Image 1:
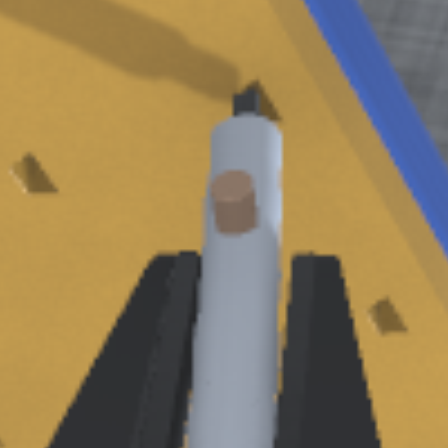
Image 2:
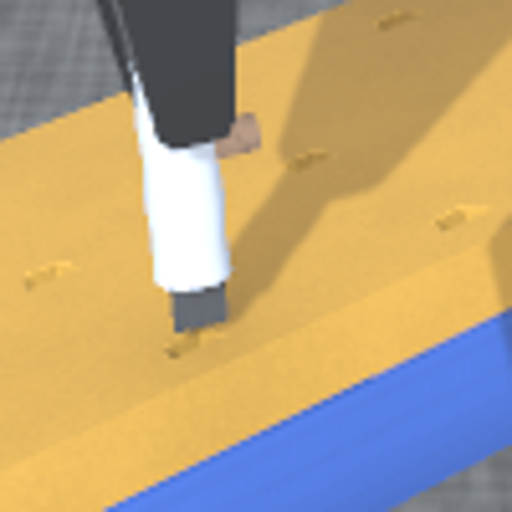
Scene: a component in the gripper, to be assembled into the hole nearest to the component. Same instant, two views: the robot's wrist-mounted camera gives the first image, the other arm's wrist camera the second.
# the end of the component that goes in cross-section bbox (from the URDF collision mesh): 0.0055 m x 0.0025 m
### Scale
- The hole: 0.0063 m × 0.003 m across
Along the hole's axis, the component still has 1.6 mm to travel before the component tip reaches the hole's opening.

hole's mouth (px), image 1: (255, 105)
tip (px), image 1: (248, 108)
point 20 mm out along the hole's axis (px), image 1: (236, 265)
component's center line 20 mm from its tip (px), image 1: (240, 263)
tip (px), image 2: (197, 321)
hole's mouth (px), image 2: (190, 342)
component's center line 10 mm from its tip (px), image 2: (187, 228)
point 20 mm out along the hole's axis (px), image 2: (158, 151)
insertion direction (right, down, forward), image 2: [0.15, 0.96, 0.23]
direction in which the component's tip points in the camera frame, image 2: [0.09, 0.96, 0.28]
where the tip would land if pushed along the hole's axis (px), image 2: (200, 336)
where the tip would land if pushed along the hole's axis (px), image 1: (249, 96)

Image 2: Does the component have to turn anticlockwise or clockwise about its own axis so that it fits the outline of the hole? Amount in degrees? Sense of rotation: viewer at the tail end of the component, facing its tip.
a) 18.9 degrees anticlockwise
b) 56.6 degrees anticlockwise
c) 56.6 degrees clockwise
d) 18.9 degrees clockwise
a

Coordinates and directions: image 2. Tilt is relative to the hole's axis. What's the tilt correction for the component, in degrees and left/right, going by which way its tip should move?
3.0° right

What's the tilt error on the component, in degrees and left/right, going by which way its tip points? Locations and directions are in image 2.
3.0° left

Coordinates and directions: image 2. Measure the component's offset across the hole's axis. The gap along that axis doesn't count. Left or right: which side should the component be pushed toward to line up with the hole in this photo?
left

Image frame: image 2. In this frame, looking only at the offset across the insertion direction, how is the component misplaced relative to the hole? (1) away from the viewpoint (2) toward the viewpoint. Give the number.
1

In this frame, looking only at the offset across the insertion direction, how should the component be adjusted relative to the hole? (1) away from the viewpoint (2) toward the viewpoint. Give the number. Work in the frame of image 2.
2

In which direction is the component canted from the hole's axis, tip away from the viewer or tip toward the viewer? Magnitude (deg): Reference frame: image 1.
3.0 degrees away

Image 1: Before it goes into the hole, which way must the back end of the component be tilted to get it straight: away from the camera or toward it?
The back end must be tilted 3.0° away from the camera.
